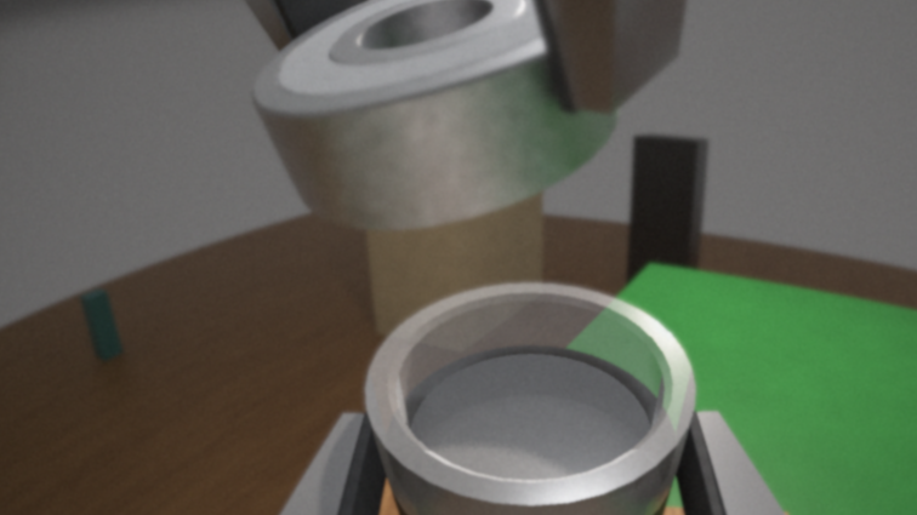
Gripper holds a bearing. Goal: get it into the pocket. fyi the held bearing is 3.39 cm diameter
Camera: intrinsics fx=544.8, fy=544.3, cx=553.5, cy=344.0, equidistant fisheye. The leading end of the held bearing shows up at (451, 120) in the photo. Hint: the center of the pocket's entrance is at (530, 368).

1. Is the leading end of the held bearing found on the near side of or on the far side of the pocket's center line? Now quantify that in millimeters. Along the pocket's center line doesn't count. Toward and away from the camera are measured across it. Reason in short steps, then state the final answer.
Leading end at (451, 120), pocket at (530, 368)
Gap along the axis ≈ 30.7 mm
Pushed straight in, it lands at (468, 356)
Its miss has a component of 14.9 px to the far side
Scale that way ≈ 4.96 px/mm
Offset = 14.9 / 4.96 = 3.0 mm
=> far side, 3.0 mm
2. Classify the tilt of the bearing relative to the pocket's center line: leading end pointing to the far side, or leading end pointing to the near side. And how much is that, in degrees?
far side, 15°
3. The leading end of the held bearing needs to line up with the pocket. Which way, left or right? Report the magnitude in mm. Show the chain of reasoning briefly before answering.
Leading end at (451, 120), pocket at (530, 368)
Gap along the axis ≈ 30.7 mm
Pushed straight in, it lands at (468, 356)
Its miss has a component of 61.7 px left
Scale that way ≈ 7.81 px/mm
Offset = 61.7 / 7.81 = 7.9 mm
=> right, 7.9 mm
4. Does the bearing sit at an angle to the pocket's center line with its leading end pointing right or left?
right
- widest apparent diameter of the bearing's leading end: 331 px
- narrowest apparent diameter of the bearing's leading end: 155 px
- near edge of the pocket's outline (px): (543, 474)
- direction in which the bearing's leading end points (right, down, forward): [0.12, 0.60, 0.79]
